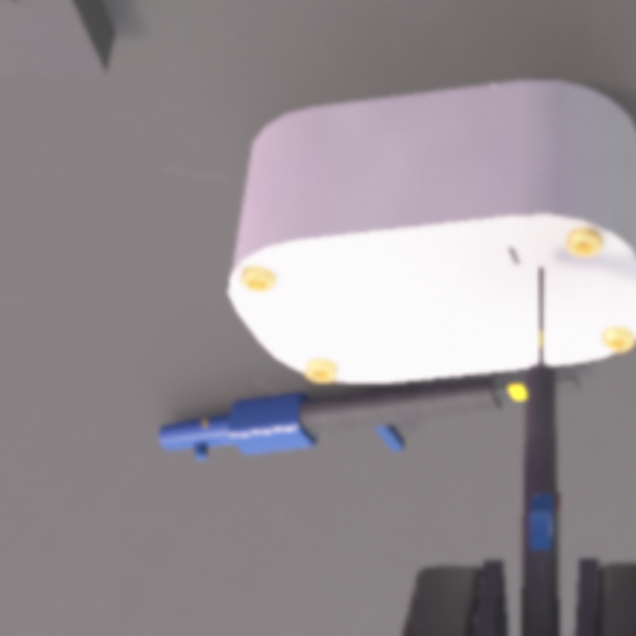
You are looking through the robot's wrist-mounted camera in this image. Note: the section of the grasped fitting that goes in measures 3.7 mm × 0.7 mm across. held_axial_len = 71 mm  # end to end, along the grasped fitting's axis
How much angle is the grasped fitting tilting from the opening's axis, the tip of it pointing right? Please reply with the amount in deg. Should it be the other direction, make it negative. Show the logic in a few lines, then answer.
Tip at [540, 274]
30 mm back along its center line: [540, 509]
If it were straight, that would be at [535, 506]
The difference has a component of 5.4 px right
At about 9.43 px/mm, that's 5.4 / 9.43 = 0.6 mm
Its rear end leans asin(0.6 / 30) = 1° that way, so its tip points left
So: -1
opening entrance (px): [514, 255]
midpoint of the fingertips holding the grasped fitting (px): [543, 594]
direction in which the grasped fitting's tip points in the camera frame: [-0.04, -0.87, 0.48]
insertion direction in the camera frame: [-0.03, -0.86, 0.51]
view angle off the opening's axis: 54°
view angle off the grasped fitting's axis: 57°
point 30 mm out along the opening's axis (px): [505, 482]
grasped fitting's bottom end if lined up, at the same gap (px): [513, 277]
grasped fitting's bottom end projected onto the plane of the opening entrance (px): [541, 252]
